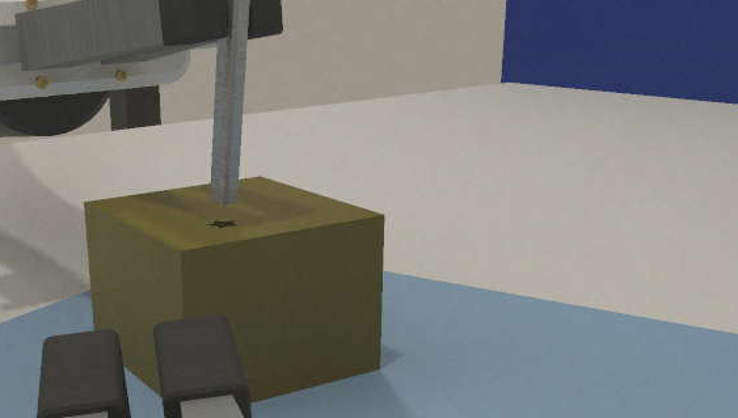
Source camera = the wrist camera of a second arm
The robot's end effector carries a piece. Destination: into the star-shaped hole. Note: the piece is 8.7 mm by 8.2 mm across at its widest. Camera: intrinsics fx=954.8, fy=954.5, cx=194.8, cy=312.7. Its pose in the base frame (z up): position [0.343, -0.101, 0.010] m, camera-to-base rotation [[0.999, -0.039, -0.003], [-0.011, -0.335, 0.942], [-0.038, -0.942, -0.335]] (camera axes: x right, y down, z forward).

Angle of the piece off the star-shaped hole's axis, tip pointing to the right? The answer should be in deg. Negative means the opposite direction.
-4

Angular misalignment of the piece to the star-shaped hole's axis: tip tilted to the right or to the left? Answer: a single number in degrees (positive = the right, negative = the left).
-4

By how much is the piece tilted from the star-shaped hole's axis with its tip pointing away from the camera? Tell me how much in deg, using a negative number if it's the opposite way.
8

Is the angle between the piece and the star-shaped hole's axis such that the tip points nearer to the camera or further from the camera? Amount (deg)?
8 degrees further

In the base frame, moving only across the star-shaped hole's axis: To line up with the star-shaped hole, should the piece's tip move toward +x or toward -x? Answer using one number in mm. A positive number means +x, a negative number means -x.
0

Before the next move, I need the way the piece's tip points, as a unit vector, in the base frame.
[-0.07, 0.14, -0.99]

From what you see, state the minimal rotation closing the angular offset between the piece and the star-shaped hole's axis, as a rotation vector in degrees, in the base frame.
[-8, -4, 0]

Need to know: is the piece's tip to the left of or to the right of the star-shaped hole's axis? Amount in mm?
0 mm

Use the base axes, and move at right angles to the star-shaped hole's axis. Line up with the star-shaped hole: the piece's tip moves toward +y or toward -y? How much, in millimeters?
1 mm +y

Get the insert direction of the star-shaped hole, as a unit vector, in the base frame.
[0.00, 0.00, -1.00]
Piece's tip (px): (223, 202)
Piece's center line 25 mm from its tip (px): (227, 124)
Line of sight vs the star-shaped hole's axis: 76 degrees
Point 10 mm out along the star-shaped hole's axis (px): (222, 193)
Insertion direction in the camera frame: [0.04, 0.94, 0.33]

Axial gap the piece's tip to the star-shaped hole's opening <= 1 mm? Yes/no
No
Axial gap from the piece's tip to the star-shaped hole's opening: 7 mm
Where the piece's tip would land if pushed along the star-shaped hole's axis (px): (224, 224)
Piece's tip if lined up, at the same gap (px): (222, 201)
